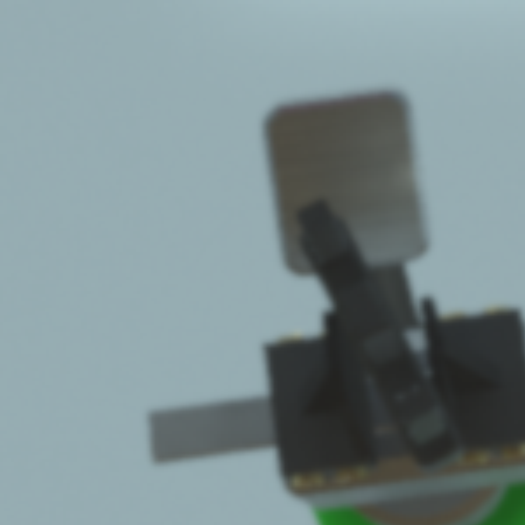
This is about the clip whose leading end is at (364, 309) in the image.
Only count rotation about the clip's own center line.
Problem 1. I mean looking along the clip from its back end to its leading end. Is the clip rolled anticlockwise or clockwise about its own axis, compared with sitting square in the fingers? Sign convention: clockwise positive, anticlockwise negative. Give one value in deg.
20

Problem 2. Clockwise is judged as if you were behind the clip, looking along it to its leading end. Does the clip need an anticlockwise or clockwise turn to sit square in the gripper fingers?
anticlockwise
